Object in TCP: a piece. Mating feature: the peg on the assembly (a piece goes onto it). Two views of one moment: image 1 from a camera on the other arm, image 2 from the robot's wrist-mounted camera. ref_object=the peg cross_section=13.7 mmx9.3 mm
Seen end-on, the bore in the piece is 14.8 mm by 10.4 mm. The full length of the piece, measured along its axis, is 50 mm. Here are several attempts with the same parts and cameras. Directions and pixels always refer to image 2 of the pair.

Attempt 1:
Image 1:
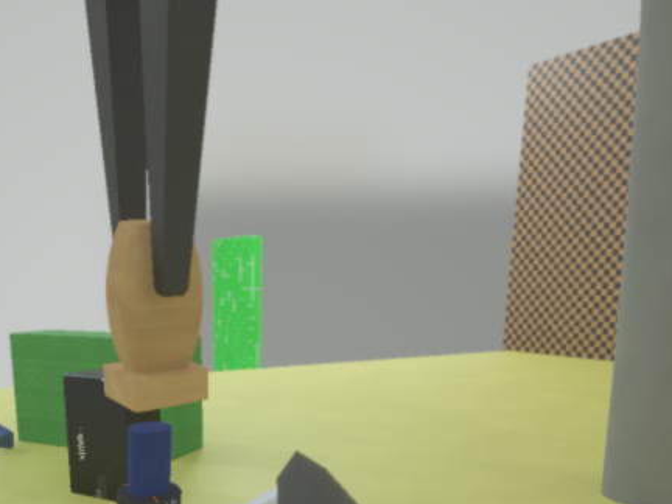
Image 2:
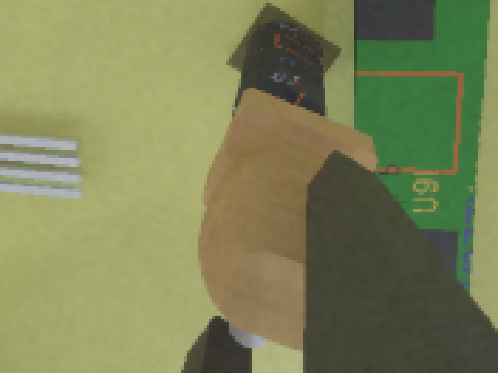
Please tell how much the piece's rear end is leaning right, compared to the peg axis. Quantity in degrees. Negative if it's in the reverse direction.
1
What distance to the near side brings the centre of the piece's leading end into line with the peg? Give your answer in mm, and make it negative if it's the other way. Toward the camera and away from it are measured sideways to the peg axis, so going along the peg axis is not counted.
-4.0
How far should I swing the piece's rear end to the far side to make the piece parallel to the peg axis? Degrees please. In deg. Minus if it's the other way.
-2
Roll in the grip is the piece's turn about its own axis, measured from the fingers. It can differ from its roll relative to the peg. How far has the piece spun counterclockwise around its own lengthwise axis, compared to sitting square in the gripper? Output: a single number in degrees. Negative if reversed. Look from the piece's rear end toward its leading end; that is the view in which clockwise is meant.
10
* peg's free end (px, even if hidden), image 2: (276, 159)
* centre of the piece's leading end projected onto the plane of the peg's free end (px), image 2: (289, 140)

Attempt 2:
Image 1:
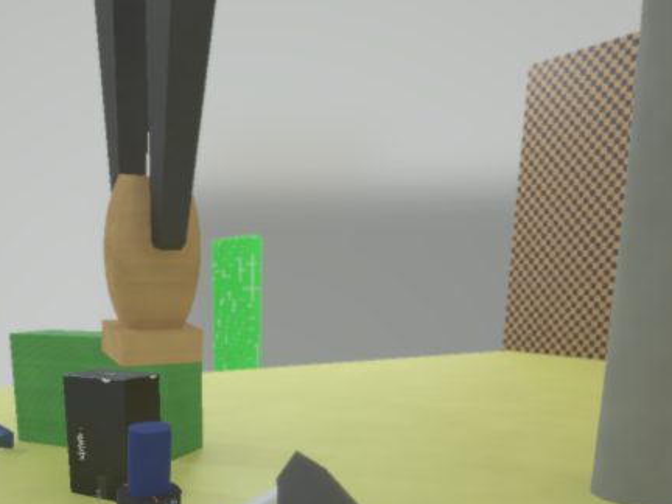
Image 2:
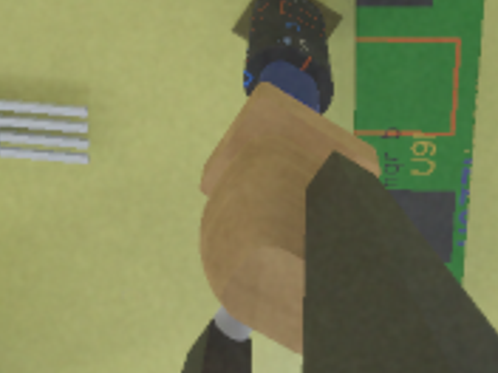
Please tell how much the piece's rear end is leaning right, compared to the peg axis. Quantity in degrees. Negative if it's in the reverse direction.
0
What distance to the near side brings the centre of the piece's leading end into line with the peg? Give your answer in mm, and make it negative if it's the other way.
0.0
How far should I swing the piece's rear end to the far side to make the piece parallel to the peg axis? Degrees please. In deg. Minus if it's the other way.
0
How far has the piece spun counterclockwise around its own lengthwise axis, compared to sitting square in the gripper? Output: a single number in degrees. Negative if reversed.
0
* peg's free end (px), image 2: (288, 118)
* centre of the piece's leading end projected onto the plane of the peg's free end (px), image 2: (289, 118)
